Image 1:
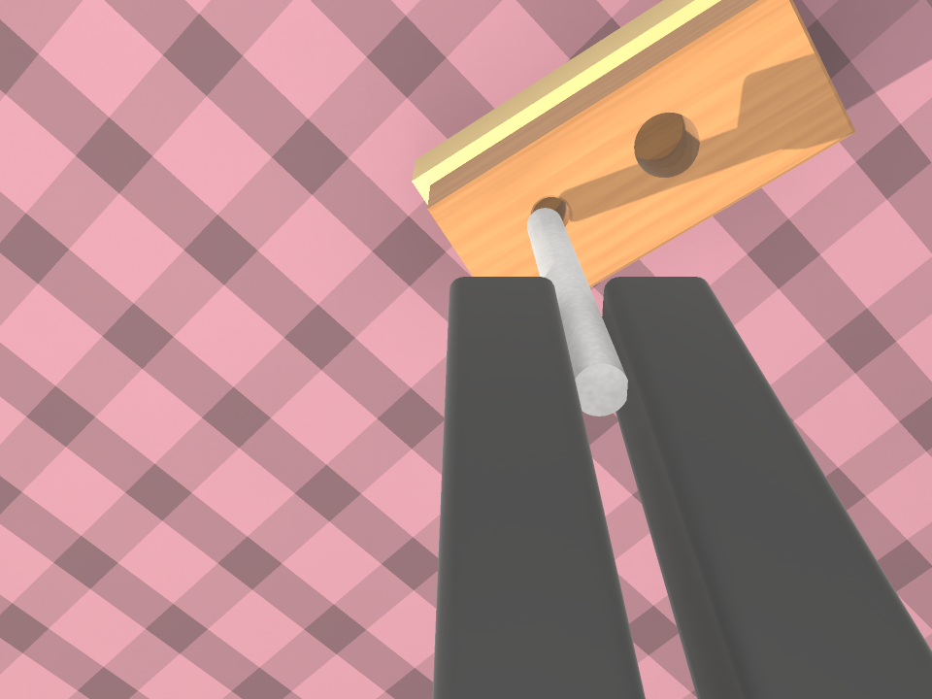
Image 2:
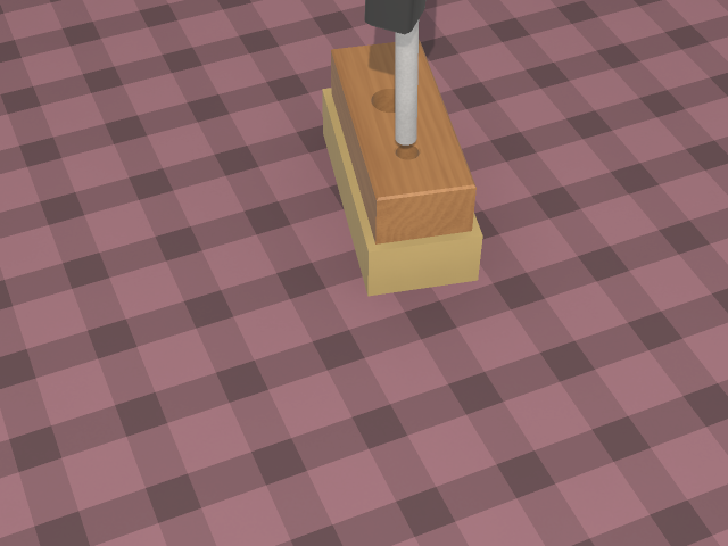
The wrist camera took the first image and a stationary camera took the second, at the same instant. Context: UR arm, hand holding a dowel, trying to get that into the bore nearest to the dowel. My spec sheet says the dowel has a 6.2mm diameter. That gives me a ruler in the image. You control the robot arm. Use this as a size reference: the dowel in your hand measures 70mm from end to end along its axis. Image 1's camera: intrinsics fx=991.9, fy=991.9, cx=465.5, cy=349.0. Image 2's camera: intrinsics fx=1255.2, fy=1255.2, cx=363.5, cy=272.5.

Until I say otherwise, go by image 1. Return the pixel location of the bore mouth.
[551, 215]
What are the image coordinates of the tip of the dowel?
[544, 225]
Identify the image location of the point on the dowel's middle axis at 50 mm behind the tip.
[579, 326]
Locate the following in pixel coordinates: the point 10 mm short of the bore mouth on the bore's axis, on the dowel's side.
[556, 232]
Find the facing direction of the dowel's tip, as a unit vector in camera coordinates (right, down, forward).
[-0.01, -0.37, 0.93]
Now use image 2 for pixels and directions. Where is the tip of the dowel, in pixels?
[405, 138]
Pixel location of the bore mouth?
[407, 151]
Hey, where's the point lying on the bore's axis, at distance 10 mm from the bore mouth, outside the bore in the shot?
[408, 124]
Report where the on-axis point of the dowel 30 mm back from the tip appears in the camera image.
[406, 51]
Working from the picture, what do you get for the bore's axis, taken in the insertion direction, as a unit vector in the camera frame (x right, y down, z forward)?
[-0.01, 0.68, 0.73]
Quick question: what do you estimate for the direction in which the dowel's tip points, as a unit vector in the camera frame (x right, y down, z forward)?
[0.02, 0.69, 0.72]
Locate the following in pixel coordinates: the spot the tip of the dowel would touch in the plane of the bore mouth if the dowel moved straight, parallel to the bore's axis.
[405, 154]
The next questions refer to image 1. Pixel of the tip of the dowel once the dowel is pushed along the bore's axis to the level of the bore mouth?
[542, 215]
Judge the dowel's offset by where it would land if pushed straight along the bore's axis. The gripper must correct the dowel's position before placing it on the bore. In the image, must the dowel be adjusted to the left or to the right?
To the right
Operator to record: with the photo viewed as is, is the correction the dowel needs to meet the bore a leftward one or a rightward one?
Rightward
